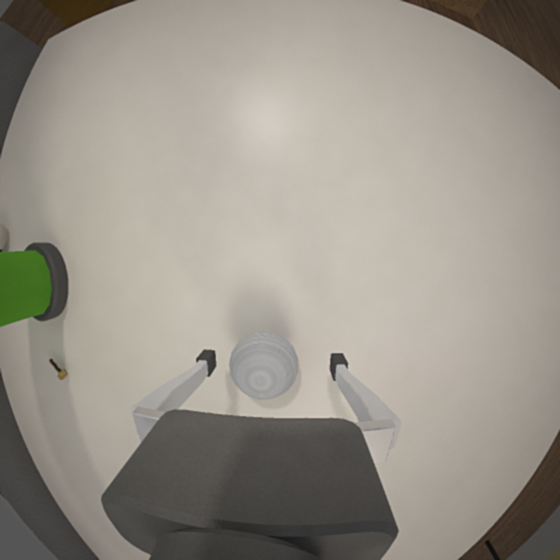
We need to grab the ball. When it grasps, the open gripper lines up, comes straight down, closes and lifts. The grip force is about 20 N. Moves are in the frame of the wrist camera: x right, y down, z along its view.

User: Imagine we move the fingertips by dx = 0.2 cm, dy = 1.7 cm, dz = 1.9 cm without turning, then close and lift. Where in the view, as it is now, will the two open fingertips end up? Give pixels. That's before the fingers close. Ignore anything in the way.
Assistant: (225, 372) and (327, 375)

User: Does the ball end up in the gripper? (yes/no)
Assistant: yes

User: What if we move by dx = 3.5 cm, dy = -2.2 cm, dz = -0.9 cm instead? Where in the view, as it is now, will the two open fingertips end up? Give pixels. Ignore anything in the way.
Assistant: (266, 330) and (385, 329)

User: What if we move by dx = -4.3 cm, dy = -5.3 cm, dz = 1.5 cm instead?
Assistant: (165, 281) and (266, 282)
